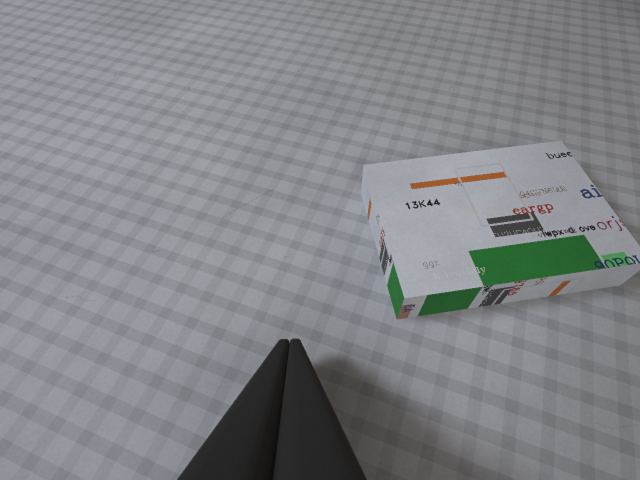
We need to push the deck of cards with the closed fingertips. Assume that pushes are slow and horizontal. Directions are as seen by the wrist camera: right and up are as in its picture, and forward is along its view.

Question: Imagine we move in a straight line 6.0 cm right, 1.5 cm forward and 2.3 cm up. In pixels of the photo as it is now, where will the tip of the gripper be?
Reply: (465, 271)

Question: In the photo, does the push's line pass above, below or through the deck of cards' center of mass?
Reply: Below it

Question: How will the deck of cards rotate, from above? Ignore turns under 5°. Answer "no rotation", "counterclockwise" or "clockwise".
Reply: counterclockwise

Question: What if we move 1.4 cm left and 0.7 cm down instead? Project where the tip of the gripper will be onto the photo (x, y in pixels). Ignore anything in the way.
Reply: (245, 372)
